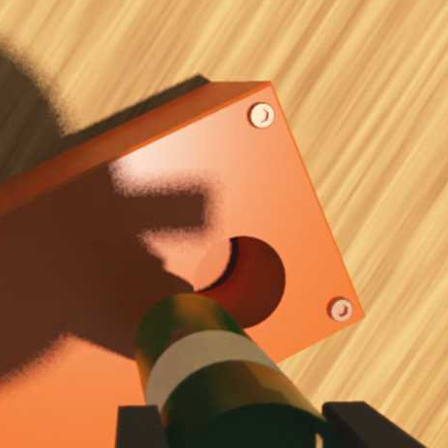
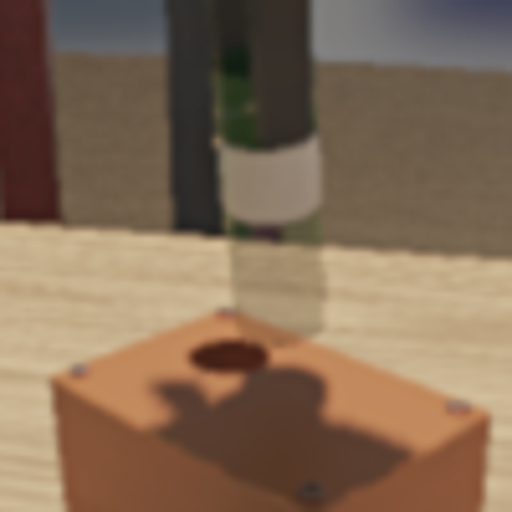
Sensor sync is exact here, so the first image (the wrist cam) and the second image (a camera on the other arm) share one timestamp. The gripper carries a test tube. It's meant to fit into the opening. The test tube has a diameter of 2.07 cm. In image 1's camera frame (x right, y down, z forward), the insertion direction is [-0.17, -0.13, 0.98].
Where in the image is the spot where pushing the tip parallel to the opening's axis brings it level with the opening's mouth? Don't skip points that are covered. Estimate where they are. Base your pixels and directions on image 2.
(282, 379)
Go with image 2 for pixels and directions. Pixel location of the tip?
(281, 323)
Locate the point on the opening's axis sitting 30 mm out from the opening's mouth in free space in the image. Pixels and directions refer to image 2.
(226, 240)
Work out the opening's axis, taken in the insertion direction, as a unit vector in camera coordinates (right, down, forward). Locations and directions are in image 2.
[-0.02, 0.94, 0.35]
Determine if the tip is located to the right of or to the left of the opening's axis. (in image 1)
left
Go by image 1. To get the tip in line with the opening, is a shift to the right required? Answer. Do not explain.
yes
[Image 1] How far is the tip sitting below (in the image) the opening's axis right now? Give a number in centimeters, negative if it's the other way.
0.8
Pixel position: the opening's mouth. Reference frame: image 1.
(240, 283)
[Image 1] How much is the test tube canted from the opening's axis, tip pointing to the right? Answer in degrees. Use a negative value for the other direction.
8.8
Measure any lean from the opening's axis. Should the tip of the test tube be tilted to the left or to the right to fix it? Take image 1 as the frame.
The tip should be tilted to the left.
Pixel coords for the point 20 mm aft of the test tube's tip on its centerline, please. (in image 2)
(275, 248)
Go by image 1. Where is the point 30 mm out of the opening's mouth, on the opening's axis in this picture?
(300, 329)
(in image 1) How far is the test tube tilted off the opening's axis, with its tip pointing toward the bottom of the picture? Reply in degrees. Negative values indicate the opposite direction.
6.6
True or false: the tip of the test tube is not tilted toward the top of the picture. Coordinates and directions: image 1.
True
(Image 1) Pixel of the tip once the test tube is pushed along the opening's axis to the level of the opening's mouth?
(167, 321)
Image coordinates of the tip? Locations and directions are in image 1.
(186, 344)
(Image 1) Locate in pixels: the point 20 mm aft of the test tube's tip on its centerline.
(201, 374)
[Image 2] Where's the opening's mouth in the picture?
(229, 356)
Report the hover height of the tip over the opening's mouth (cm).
1.4
